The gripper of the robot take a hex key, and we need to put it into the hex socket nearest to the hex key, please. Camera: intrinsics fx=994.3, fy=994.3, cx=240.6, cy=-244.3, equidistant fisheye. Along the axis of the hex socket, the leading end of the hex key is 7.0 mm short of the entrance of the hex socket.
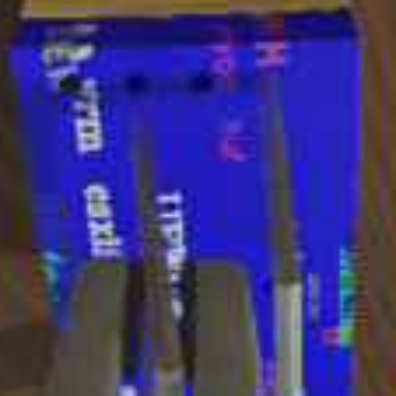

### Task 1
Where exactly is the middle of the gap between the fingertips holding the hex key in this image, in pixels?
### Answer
[163, 267]
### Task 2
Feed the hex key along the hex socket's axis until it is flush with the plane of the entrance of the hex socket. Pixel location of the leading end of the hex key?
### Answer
[141, 97]
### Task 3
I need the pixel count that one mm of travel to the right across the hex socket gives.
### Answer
5.8
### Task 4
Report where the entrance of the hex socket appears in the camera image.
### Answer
[136, 84]
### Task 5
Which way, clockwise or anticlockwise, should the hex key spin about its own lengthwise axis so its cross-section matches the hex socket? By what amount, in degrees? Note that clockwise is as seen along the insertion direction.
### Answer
Can't tell exactly from this view: probably between 8 degrees clockwise and 34 degrees anticlockwise. A closer look or another angle would help.
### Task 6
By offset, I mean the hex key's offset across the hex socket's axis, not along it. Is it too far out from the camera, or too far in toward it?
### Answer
Too far out from the camera, 2.4 mm.
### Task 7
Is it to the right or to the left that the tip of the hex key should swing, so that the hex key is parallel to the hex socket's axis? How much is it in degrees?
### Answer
Right, 7 degrees
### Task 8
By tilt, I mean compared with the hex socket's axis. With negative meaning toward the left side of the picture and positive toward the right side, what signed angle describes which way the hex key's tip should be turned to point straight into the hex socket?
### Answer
+7°
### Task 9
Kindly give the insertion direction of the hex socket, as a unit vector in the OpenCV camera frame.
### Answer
[-0.02, -0.19, 0.98]
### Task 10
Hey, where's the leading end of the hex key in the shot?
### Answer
[139, 118]
